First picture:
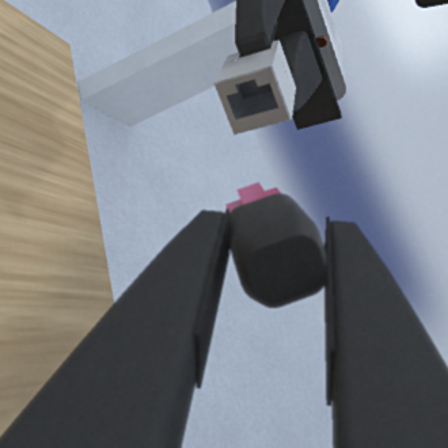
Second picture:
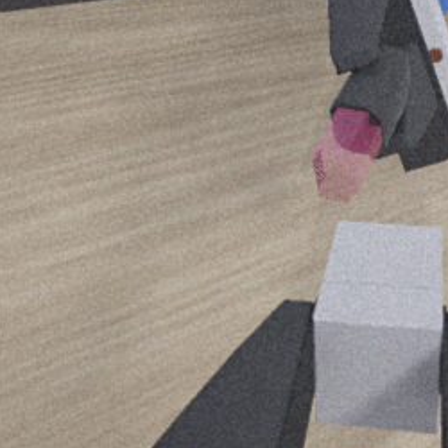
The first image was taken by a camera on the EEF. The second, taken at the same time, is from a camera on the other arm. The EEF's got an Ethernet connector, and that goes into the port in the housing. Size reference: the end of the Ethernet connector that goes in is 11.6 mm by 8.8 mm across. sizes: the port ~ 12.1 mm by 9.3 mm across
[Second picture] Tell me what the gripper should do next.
Swing the Ethernet connector's rear end 10° left and 22° to the far side, pivoting on its tip. Move the Ethernet connector 13.1 mm right and 2.7 mm to the near side. Then guide it straight in.
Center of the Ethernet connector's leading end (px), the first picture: [255, 210]
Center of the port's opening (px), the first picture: [252, 101]
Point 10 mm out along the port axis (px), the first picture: [247, 117]
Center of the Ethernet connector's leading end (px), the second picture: [330, 180]
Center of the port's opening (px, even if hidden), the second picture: [389, 269]
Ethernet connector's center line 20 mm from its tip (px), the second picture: [364, 115]
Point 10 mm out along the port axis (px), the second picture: [392, 235]
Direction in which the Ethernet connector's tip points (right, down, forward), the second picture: [-0.36, 0.60, -0.71]
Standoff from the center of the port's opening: 29.6 mm
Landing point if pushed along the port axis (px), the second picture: [303, 264]
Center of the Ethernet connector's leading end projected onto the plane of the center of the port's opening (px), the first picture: [268, 146]

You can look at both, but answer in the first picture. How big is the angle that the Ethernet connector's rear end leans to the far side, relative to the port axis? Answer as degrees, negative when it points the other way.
-23

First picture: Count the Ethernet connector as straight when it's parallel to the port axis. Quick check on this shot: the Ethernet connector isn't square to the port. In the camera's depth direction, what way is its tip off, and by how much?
Away from the camera, 23°
